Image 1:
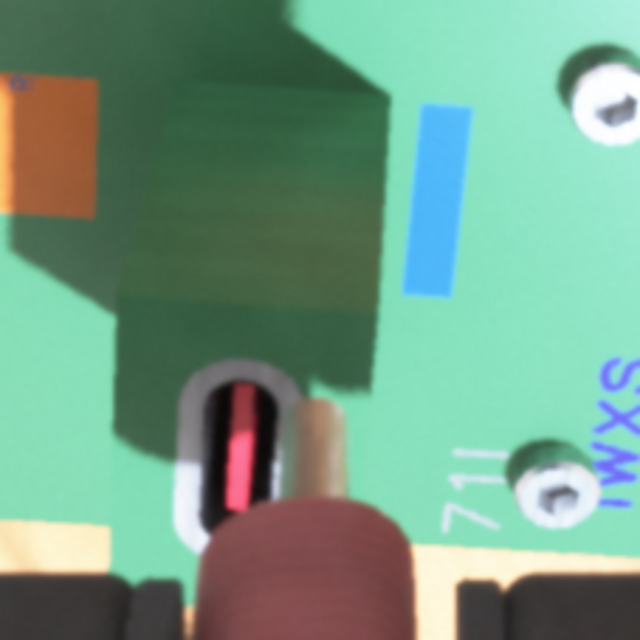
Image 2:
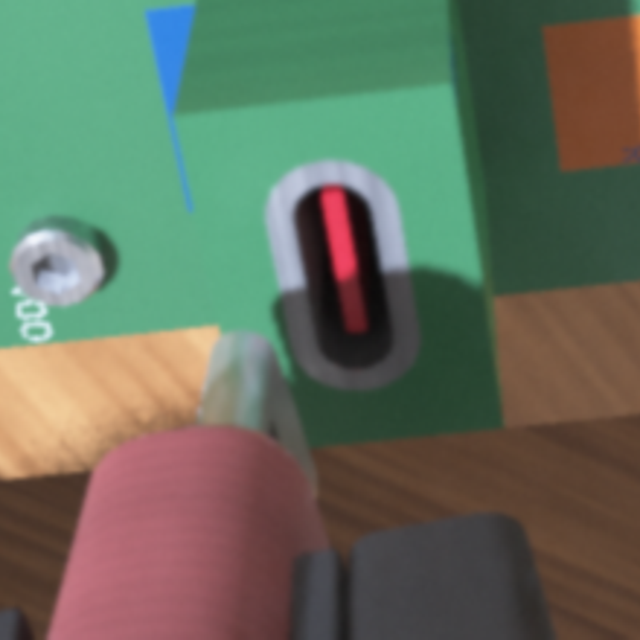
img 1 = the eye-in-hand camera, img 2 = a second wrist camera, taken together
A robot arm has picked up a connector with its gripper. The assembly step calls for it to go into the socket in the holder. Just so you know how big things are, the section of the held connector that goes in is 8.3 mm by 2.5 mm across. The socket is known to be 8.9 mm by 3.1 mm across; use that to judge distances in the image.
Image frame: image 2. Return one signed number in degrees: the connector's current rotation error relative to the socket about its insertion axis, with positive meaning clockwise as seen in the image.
-6
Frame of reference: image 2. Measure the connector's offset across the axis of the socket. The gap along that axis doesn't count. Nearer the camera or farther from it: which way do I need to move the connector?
Nearer the camera.
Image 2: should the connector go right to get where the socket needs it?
yes
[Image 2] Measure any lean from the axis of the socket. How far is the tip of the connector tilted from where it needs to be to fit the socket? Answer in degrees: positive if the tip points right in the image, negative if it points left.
+3°
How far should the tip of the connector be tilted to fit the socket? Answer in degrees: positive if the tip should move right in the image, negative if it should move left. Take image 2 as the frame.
-3°
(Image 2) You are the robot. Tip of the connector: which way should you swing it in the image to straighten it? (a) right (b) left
b
